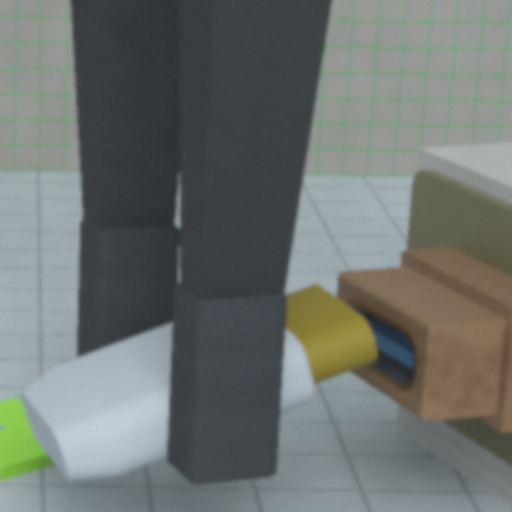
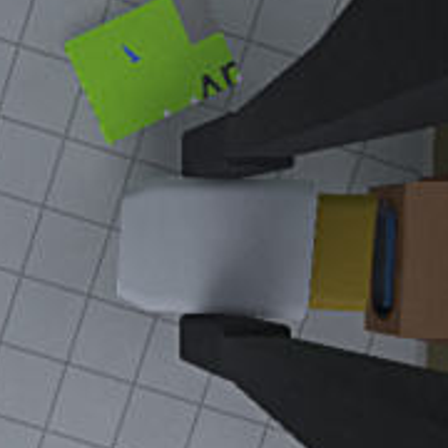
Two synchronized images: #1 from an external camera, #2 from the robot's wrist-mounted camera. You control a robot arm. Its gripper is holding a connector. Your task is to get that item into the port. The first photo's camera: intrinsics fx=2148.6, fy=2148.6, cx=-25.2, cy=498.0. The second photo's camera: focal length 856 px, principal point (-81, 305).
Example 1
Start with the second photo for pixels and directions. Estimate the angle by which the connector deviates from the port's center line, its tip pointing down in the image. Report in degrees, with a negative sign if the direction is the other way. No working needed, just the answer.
4
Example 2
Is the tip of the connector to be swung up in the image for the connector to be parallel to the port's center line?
Yes
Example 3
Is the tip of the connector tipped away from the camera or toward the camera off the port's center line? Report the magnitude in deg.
Toward, 18°
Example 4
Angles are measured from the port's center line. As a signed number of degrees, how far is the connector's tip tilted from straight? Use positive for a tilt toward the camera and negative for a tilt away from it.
+18°
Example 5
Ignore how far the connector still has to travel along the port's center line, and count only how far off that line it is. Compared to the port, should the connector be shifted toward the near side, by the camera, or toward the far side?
Toward the far side, 3 mm.
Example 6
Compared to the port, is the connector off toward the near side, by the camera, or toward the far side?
Toward the near side, 3 mm.
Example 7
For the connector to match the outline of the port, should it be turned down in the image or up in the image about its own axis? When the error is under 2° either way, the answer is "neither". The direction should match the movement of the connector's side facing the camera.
neither
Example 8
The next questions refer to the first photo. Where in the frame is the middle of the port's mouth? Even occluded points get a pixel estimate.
(378, 344)
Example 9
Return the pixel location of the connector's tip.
(345, 321)
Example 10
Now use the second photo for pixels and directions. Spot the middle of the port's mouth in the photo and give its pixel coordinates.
(384, 260)
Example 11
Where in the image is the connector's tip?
(369, 253)
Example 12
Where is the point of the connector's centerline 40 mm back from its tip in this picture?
(152, 243)
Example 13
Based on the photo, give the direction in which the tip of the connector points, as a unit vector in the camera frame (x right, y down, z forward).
[0.95, 0.07, -0.30]
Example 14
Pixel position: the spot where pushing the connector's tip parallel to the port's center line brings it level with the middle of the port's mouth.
(393, 253)
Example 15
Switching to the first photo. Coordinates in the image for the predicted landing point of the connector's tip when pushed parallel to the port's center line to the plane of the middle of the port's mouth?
(375, 318)
